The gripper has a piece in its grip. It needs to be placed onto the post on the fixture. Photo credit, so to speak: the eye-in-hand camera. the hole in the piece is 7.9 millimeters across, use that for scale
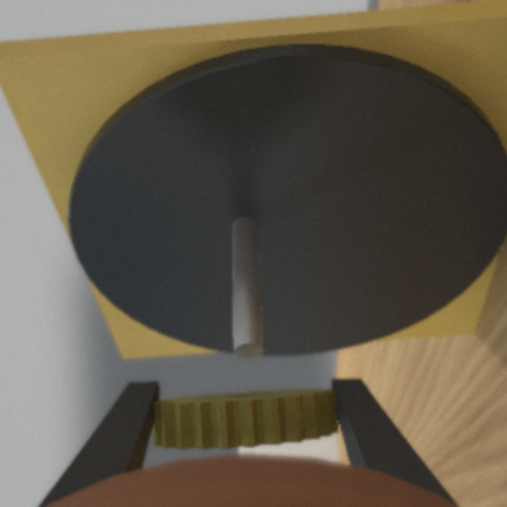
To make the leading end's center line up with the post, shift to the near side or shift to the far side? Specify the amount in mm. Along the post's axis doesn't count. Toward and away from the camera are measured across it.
Far side, 5.2 mm
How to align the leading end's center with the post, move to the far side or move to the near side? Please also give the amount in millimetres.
Far side, 5.2 mm
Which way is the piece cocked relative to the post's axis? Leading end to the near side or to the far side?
Near side
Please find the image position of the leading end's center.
(244, 395)
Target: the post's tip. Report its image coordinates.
(248, 351)
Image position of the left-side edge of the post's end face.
(233, 351)
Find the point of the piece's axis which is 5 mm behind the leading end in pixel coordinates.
(245, 418)
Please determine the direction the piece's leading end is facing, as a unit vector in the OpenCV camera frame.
[-0.06, -0.99, 0.13]
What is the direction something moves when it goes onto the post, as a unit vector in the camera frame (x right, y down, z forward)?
[-0.04, -0.79, 0.61]
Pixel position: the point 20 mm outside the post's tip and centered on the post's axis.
(251, 429)
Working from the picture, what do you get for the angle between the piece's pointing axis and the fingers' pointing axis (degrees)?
69°
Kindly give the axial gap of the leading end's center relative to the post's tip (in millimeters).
14.4 mm
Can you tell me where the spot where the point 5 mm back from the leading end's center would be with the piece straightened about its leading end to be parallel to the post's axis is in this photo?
(244, 416)
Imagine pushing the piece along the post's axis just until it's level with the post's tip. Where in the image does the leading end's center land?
(242, 339)
